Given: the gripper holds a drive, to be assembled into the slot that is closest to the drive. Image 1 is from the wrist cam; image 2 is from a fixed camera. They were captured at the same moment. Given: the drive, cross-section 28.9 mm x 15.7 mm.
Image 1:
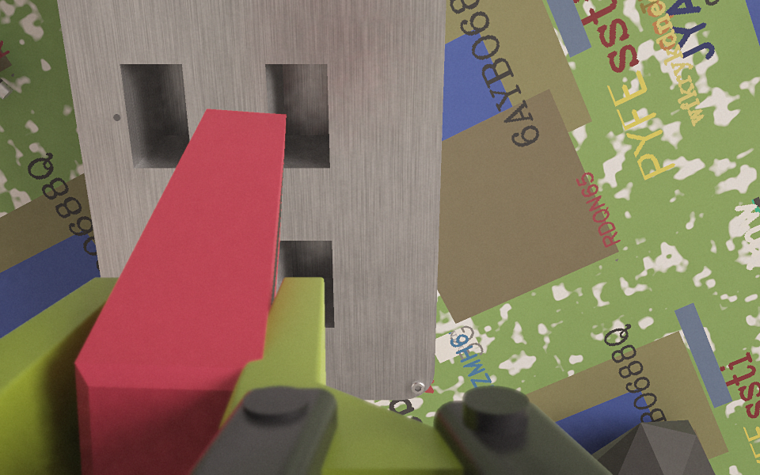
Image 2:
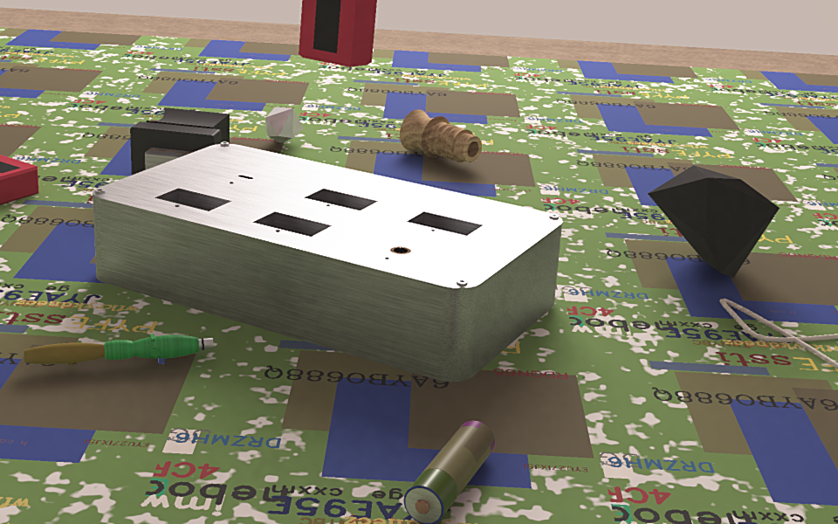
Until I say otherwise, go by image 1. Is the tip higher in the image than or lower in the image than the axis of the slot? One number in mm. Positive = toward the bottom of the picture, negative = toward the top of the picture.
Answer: -3
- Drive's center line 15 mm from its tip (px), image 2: [337, 27]
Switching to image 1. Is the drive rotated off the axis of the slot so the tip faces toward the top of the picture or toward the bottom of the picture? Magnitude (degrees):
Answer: 0°
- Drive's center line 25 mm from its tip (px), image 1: [234, 221]
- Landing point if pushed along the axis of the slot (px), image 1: [282, 106]
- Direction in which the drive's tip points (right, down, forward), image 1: [-0.09, -0.38, 0.92]
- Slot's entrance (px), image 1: [298, 117]
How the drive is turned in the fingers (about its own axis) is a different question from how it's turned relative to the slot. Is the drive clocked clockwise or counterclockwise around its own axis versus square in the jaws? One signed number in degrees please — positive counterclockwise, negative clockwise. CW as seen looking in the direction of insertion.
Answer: -6
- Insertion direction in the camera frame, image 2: [-0.05, 0.93, 0.37]
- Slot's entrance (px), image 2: [341, 199]
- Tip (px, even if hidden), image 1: [245, 178]
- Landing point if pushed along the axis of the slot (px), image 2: [330, 200]
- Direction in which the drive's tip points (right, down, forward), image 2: [-0.10, 0.95, 0.29]
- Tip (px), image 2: [334, 61]
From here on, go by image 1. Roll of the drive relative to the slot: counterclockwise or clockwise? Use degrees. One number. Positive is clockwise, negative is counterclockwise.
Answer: 6
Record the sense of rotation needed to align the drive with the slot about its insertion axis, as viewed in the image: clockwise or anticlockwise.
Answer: anticlockwise
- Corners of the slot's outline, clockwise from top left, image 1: [265, 63], [327, 63], [330, 168], [271, 168]
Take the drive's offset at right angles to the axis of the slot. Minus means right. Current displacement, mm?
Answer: 4 mm
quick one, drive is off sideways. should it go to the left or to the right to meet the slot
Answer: to the right
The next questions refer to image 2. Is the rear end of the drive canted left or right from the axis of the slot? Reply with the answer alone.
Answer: Right
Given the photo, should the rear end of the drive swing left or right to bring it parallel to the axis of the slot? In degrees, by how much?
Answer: Left, 3°
